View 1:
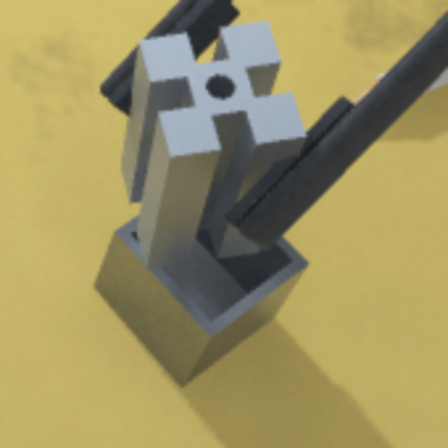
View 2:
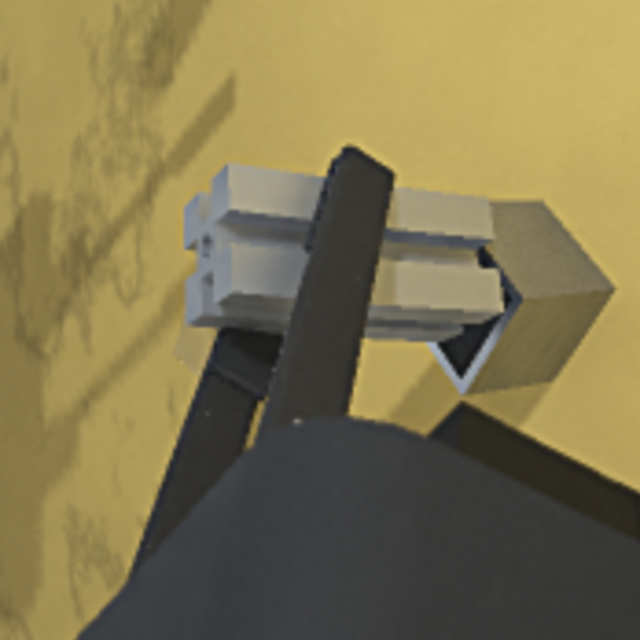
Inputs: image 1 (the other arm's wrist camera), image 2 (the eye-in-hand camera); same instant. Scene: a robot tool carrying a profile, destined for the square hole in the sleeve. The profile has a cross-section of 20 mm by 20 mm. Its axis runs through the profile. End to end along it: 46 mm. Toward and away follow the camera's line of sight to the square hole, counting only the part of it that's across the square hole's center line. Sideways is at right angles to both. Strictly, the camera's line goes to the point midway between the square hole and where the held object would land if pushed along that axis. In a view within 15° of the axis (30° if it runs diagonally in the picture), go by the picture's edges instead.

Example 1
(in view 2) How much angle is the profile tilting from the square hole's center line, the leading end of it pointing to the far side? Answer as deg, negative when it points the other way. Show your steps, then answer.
If it were straight, the profile would be seen about 50° from end-on
It's seen about 57° from end-on
Its tail end leans 57 - 50 = 7° to the far side, so its leading end points to the near side
Answer: -7

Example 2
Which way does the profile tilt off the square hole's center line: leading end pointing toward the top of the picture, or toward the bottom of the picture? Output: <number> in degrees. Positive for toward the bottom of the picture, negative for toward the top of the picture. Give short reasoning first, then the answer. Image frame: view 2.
Leading end at (464,272)
30 mm back along its center line: (303,257)
If it were straight, that would be at (315,279)
The difference has a component of 23.0 px toward the top of the picture
At about 6.35 px/mm, that's 23.0 / 6.35 = 3.6 mm
Its tail end leans asin(3.6 / 30) = 7° that way, so its leading end points toward the bottom of the picture
Answer: 7

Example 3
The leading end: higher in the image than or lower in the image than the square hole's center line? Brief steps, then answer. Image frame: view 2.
Leading end at (464,272), square hole at (456,299)
Gap along the axis ≈ 2.5 mm
Pushed straight in, it lands at (475,271)
Its miss has a component of 26.5 px toward the top of the picture
Scale that way ≈ 5.69 px/mm
Offset = 26.5 / 5.69 = 4.7 mm
Answer: Higher

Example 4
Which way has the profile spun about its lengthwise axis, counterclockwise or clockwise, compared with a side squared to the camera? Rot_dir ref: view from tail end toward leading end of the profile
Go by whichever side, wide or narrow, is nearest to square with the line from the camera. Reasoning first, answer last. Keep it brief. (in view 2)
Across its leading end, its midline runs from (457,217) to (471,328)
Square to the camera, that would run from (468,214) to (460,329)
So it's rolled about 20° counterclockwise
Answer: Counterclockwise

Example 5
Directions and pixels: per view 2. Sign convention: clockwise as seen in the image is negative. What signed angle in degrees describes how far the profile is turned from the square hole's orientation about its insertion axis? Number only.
-29

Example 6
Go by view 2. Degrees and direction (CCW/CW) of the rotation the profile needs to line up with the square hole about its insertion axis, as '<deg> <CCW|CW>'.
29 CCW

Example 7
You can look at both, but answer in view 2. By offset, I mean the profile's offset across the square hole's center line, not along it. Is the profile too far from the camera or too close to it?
Too close to the camera, by 5.8 mm.

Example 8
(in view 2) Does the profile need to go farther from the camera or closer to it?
Farther from the camera, by 5.8 mm.

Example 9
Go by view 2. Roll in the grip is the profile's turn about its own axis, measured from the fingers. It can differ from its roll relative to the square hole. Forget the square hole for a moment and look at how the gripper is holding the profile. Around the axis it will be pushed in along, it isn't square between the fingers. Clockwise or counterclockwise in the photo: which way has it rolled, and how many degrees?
clockwise, 26 degrees

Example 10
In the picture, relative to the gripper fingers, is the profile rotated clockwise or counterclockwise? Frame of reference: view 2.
It's rotated clockwise.

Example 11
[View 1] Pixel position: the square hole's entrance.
(211,247)

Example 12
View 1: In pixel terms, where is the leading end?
(187,208)

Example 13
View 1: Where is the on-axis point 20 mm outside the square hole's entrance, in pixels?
(240,190)

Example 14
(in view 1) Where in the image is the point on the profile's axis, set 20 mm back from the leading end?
(200,161)

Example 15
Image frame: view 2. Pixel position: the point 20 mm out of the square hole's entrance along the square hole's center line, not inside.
(362,306)

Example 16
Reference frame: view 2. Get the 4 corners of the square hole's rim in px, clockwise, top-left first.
(451,217), (512,298), (461,380), (406,299)

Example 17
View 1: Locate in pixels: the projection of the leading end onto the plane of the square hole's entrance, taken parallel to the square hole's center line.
(184,215)

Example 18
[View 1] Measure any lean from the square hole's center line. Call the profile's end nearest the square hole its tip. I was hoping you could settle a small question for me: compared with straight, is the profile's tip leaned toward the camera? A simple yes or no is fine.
No

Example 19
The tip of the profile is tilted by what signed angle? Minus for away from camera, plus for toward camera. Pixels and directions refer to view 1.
-9°
